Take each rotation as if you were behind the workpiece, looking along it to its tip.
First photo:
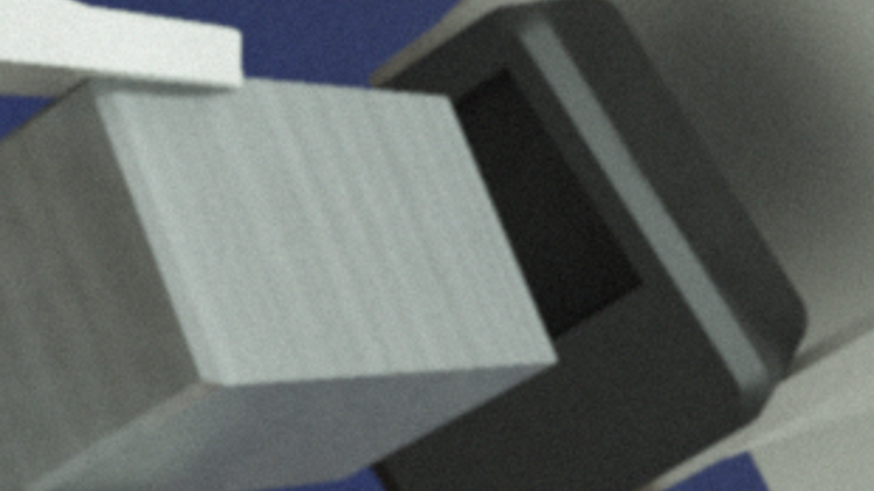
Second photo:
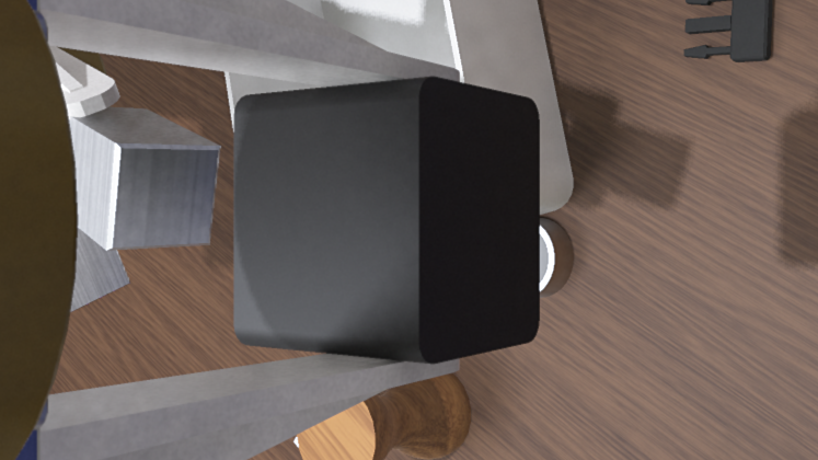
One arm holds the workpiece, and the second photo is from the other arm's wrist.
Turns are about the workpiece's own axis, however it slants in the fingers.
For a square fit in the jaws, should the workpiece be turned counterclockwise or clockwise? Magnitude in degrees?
25 deg clockwise
